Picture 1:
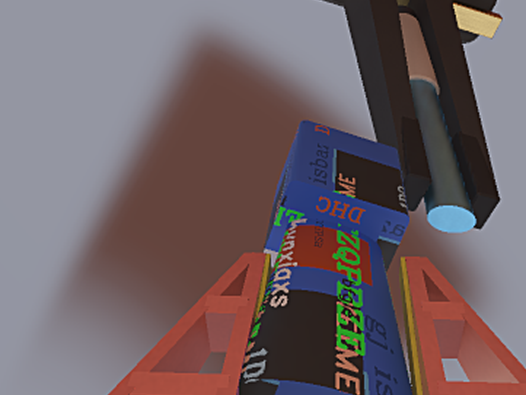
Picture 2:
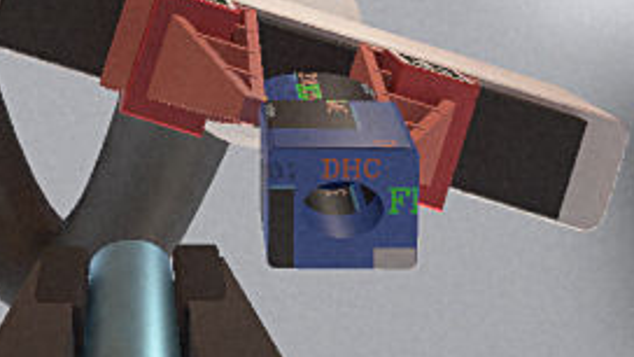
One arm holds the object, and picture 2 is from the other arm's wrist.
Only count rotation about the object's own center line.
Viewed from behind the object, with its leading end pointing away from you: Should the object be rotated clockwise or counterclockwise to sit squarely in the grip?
counterclockwise

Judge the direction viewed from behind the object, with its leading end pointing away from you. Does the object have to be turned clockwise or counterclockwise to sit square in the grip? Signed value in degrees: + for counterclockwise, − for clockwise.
18

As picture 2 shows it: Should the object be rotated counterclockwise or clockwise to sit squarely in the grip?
clockwise

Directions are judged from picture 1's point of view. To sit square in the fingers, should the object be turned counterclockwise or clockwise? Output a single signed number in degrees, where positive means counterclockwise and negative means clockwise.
18
